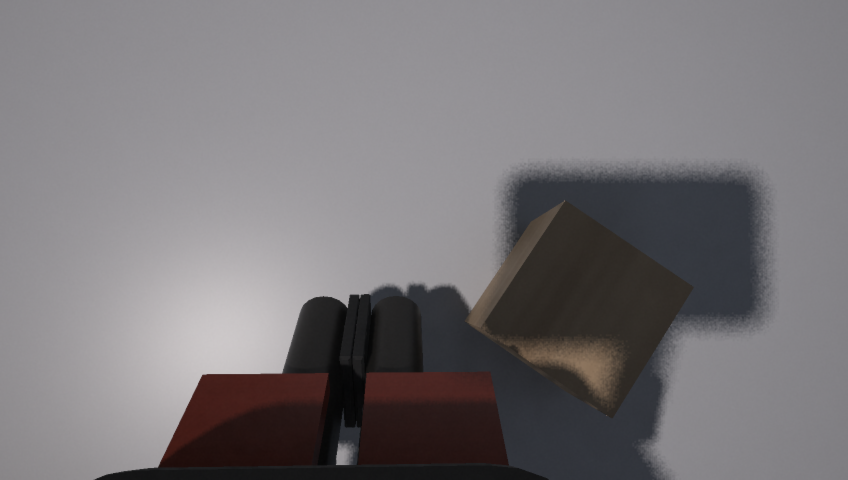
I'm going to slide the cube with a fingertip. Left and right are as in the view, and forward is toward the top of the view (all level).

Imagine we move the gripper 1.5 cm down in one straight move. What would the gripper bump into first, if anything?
Nothing
